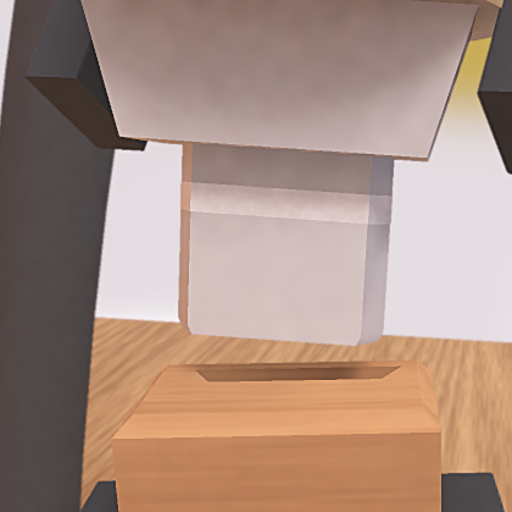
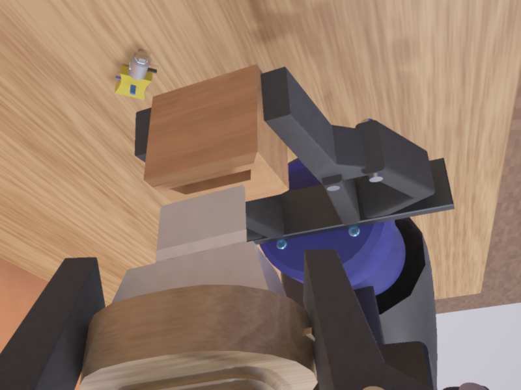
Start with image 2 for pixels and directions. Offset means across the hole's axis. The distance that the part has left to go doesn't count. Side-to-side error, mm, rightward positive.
-1.9 mm
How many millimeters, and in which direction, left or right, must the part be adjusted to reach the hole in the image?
1.9 mm, right
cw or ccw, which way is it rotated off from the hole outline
cw
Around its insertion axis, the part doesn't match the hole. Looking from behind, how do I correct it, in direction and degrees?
Counter-clockwise by 3°
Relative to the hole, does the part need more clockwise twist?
No.
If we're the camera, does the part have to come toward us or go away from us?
toward us
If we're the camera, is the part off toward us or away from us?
away from us
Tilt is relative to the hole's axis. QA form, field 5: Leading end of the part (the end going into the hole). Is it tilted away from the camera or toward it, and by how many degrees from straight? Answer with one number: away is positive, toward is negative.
8°
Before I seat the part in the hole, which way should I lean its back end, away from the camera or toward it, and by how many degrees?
Away from the camera, by 8 degrees.
